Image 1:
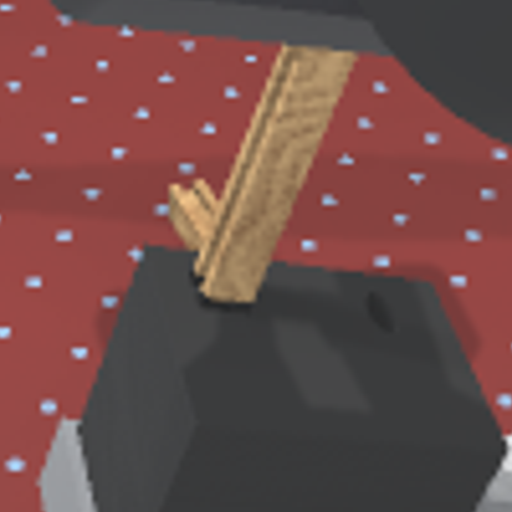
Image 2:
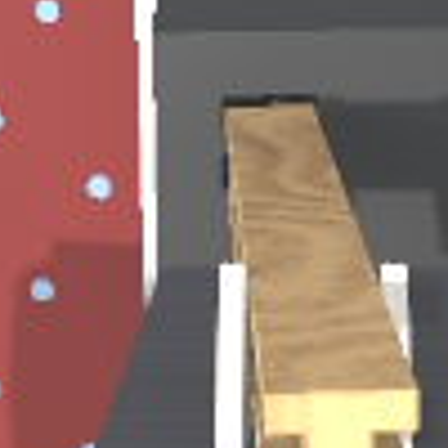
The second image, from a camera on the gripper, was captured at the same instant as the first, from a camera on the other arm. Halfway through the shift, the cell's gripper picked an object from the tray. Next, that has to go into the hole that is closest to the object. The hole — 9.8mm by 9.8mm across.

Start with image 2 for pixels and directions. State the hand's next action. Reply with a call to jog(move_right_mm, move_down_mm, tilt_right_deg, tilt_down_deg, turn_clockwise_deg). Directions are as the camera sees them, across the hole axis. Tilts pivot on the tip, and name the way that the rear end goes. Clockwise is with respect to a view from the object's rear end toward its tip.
jog(0.1, -0.1, 0, 0, 0)
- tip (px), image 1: (222, 285)
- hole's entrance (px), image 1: (220, 293)
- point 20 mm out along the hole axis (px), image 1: (257, 202)
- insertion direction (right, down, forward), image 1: [-0.33, 0.77, 0.55]
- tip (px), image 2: (270, 147)
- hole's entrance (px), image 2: (270, 142)
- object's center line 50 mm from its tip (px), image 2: (305, 304)
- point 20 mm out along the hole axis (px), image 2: (282, 192)
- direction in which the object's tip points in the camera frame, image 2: [-0.08, -0.22, 0.97]
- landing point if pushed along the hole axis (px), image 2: (269, 143)
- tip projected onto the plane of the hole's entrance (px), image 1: (219, 293)
